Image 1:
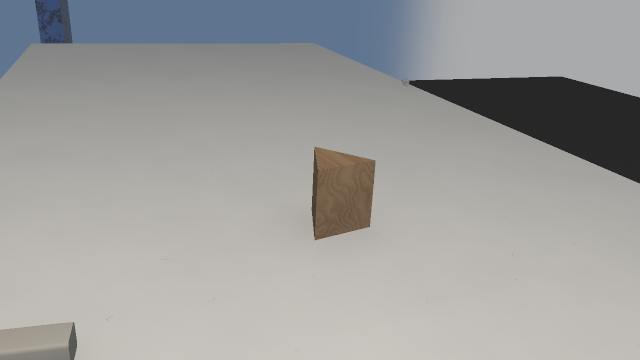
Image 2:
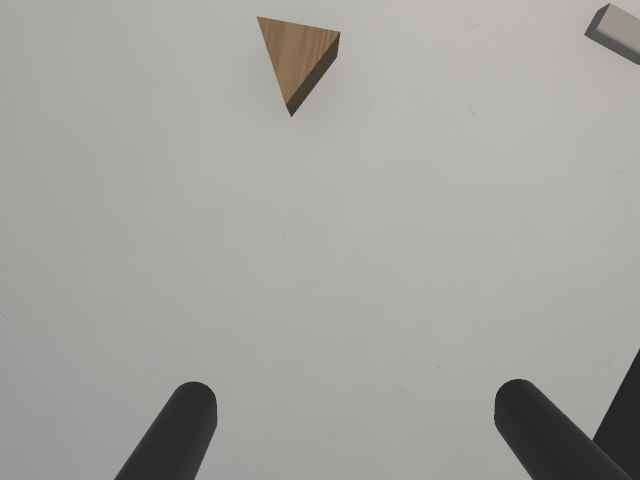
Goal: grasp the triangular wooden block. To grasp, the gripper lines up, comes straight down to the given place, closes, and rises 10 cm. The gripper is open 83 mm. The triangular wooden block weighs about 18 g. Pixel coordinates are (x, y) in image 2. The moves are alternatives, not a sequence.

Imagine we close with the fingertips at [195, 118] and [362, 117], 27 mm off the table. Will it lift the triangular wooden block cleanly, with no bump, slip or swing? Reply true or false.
false

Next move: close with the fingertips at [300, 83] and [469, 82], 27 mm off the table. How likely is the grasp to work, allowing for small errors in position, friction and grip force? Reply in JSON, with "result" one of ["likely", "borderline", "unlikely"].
{"result": "unlikely"}

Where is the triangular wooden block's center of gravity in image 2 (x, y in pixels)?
[296, 63]

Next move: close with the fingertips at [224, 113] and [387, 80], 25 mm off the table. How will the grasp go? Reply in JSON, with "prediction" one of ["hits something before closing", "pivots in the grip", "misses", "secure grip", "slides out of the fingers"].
{"prediction": "slides out of the fingers"}

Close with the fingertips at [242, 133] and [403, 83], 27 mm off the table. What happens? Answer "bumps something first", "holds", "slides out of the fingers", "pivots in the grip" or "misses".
slides out of the fingers

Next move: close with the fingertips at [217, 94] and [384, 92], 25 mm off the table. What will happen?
It slips out as the fingers close.

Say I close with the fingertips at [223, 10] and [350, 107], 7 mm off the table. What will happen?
It's held firmly, and lifts cleanly.

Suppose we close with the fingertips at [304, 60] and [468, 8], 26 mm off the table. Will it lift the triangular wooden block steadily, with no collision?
No.
